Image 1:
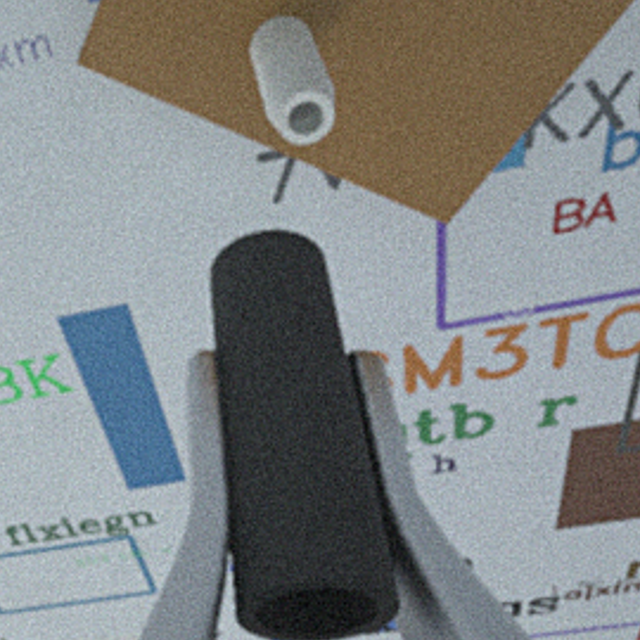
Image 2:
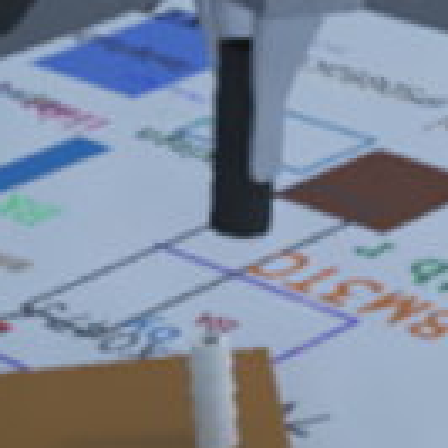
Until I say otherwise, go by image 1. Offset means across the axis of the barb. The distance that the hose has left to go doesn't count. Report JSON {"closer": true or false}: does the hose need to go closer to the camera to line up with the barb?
{"closer": true}

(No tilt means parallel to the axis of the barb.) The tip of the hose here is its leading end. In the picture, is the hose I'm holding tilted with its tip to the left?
No

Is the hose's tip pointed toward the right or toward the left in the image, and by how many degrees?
Toward the right, 2.9°

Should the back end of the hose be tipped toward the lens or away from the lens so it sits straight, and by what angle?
Toward the lens, 7.4°

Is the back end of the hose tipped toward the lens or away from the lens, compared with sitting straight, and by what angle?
Away from the lens, 7.4°

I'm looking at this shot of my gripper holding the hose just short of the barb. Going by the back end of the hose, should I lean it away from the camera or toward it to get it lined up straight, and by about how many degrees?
Toward the camera, 7.4°

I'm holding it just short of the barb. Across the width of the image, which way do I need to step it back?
To the right.

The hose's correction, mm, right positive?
9.8 mm
